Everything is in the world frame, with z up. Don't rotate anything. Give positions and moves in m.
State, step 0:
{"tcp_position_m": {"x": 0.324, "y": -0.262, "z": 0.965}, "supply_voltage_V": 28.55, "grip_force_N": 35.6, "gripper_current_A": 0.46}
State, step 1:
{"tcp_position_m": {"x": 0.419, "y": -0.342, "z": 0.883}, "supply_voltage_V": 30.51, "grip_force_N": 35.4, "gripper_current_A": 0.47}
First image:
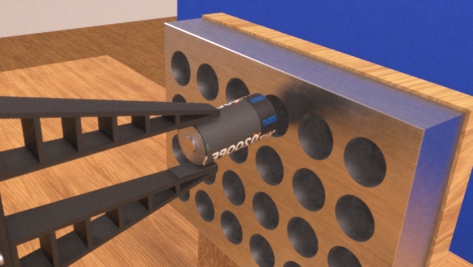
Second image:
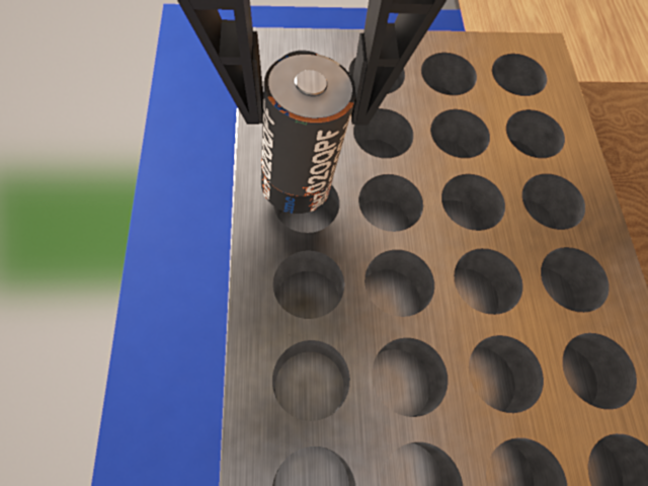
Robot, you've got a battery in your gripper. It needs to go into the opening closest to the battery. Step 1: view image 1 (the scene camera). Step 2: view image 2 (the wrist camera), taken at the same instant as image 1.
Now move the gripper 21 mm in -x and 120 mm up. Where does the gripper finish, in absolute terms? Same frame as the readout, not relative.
{"x": 0.398, "y": -0.342, "z": 1.003}
